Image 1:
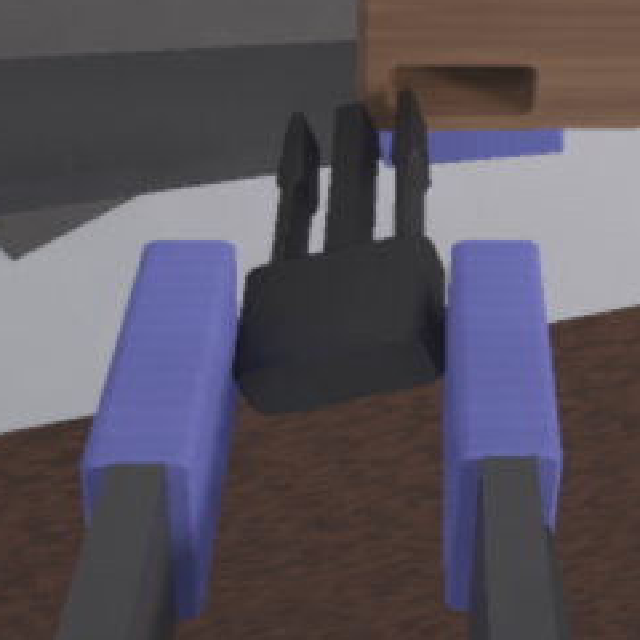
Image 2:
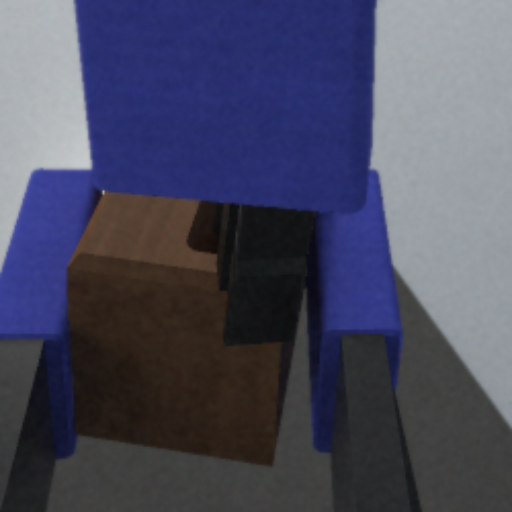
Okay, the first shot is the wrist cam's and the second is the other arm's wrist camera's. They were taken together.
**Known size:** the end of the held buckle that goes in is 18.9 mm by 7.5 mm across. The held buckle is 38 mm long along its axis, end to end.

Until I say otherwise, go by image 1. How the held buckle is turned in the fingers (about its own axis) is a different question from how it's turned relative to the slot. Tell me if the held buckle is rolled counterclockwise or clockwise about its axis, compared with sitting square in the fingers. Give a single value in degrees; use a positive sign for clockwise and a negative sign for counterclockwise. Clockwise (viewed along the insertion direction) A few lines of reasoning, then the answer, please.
Across its tip, its midline runs from [298, 133] to [419, 106]
Square in the fingers, that would run from [294, 119] to [421, 120]
So it's rolled about 18° counterclockwise
Answer: -18
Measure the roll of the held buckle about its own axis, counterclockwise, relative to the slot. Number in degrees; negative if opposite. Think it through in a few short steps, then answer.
Across its tip, its midline runs from [298, 133] to [419, 106]
Matched to the slot, that would run from [294, 119] to [421, 120]
So it's rolled about 18° counterclockwise
Answer: +18
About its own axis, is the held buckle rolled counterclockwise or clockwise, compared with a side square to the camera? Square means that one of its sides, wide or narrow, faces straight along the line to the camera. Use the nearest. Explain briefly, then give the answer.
Across its tip, its midline runs from [298, 133] to [419, 106]
Square to the camera, that would run from [294, 117] to [421, 122]
So it's rolled about 21° counterclockwise
Answer: Counterclockwise
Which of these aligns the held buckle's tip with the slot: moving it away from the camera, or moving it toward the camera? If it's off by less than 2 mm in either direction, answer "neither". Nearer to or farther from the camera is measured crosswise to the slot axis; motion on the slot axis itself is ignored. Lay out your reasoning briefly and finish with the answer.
Image 1: tip at [358, 120], slot at [461, 90]
Image 2: tip at [249, 278], slot at [237, 195]
Let g be the gap along the axis, d the offset away from image 1's camera, and s the offset to the right in image 1
s ≈ -14.0 mm
In image 1 it looks 2.6 mm out along the axis: 0.66 g + 0.75 d + 0.05 s = 2.6
In image 2 it looks 1.8 mm across the axis (right is positive): 0.99 d + 0.13 s = 1.8
Solving: g = 0.8 mm, d = 3.7 mm
Answer: Toward
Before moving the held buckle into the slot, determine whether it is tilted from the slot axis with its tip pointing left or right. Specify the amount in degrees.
2 degrees right
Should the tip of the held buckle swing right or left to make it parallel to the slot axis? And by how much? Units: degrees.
2 degrees left
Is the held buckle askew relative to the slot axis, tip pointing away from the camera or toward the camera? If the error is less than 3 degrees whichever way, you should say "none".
Toward
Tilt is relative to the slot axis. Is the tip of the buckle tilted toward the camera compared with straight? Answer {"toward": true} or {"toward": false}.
{"toward": true}
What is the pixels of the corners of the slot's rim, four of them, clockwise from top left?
[387, 65], [538, 64], [533, 115], [385, 117]
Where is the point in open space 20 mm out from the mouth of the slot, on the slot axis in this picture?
[470, 201]
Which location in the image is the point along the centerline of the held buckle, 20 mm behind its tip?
[349, 242]
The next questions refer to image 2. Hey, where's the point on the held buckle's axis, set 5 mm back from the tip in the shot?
[254, 245]
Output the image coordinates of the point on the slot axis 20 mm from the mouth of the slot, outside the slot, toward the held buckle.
[243, 62]
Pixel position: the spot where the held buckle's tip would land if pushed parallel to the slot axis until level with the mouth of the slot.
[249, 283]
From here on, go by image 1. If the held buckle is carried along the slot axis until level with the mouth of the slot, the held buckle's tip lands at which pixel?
[358, 116]
